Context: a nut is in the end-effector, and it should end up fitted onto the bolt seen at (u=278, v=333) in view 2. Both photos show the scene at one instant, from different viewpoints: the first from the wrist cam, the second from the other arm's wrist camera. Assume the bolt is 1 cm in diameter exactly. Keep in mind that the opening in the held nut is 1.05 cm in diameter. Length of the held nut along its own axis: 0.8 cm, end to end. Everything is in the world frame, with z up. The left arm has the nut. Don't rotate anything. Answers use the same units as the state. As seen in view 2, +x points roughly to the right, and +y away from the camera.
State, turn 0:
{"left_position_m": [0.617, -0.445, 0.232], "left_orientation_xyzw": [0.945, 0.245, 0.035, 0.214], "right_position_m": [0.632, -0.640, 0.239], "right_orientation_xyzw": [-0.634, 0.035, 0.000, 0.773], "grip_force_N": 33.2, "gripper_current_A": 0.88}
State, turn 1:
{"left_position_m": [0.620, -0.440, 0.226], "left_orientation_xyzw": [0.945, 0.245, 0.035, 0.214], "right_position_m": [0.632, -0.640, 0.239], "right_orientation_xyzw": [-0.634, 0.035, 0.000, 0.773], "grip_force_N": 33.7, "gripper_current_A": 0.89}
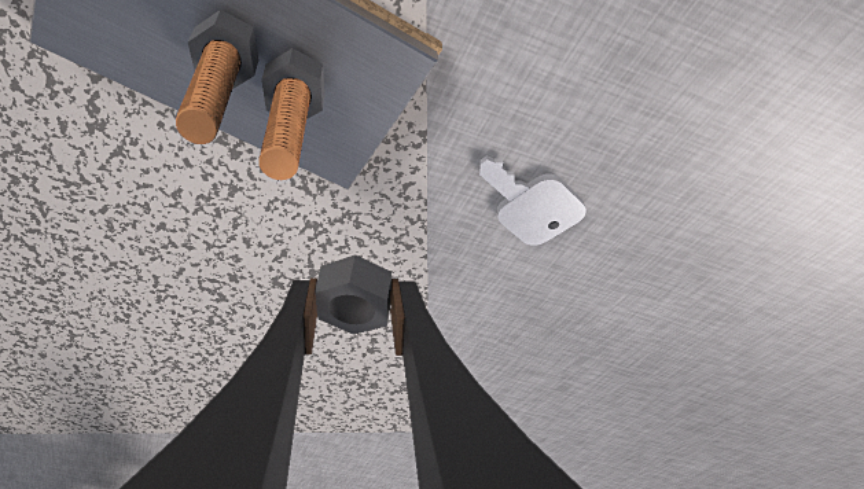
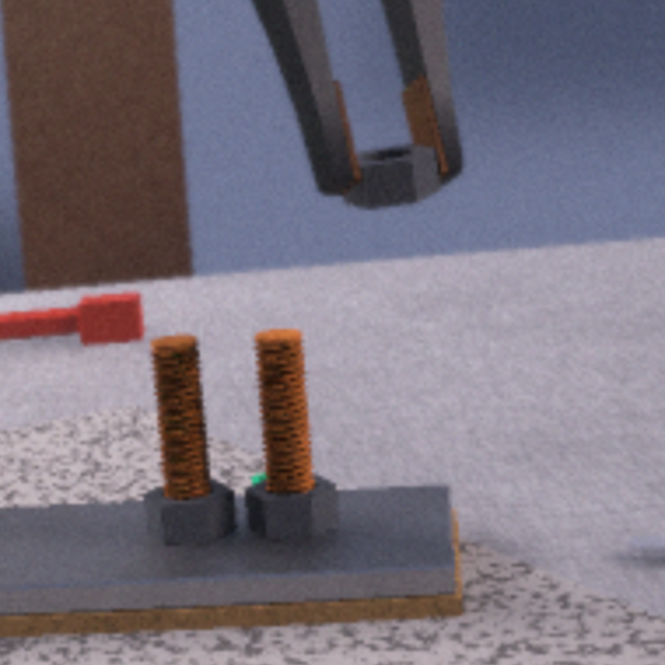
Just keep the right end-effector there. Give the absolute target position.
[0.632, -0.640, 0.239]
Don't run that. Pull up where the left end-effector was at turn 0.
[0.617, -0.445, 0.232]
